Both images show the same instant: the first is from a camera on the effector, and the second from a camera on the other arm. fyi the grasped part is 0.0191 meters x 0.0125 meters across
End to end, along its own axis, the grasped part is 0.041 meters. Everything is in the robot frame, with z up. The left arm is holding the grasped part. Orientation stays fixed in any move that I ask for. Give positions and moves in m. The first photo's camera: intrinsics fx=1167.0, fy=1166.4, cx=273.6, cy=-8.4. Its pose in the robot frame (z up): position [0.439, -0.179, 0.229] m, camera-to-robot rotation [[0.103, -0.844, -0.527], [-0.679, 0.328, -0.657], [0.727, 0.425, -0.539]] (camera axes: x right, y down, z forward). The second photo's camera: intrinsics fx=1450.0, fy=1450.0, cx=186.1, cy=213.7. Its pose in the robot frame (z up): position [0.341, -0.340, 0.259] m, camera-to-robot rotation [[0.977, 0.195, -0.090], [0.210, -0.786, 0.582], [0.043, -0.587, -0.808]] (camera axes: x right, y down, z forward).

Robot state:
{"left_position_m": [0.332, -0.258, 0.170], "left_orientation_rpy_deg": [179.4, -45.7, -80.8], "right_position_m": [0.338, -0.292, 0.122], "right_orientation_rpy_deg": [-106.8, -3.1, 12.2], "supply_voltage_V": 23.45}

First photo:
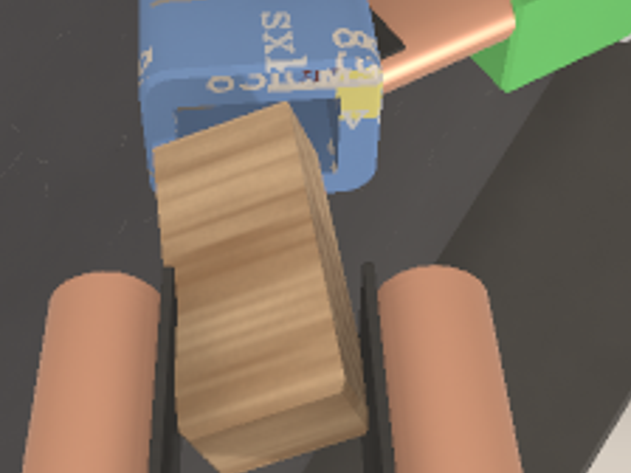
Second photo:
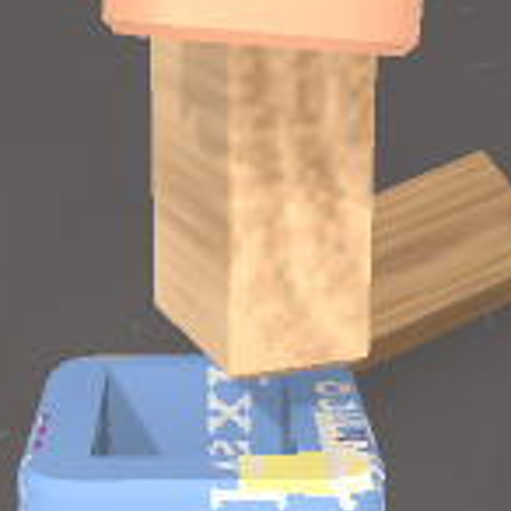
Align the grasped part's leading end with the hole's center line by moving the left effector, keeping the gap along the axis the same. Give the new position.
[0.327, -0.262, 0.172]
